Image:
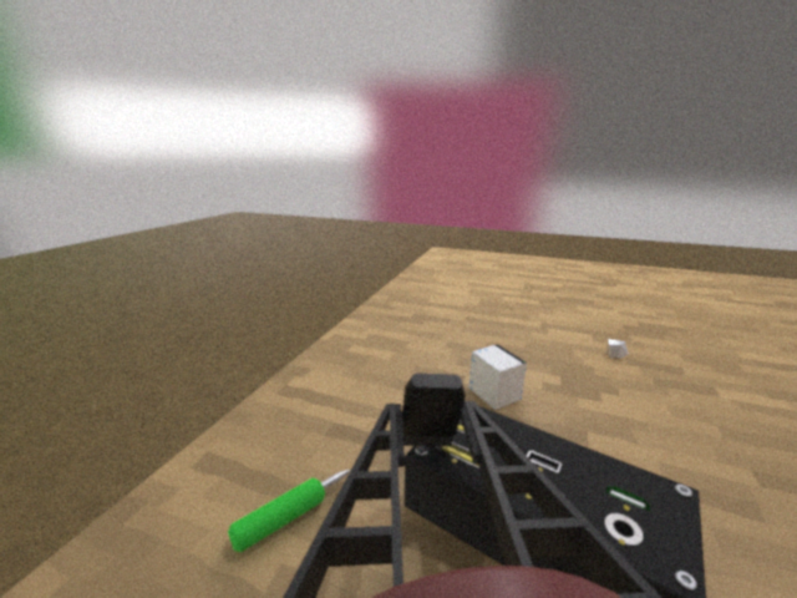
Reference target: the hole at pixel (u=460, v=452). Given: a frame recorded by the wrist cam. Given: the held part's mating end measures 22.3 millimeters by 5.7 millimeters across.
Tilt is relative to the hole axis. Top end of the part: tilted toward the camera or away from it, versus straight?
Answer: Toward

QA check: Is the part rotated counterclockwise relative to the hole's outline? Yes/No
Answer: Yes

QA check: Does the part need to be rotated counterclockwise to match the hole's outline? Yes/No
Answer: No

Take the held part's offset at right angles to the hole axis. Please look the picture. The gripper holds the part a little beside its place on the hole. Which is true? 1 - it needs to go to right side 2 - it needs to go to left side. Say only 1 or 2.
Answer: 1

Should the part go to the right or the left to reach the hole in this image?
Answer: The right

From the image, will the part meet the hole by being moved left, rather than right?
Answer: No

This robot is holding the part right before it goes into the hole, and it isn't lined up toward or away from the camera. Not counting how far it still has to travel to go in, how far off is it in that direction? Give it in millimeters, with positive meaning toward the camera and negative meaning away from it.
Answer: -1.3 mm

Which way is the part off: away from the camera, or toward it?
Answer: away

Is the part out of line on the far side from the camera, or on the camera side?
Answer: On the far side from the camera, 1.3 mm.

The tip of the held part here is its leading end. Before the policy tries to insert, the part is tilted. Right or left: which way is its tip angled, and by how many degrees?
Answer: Left, 6 degrees

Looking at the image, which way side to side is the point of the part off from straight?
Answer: Left
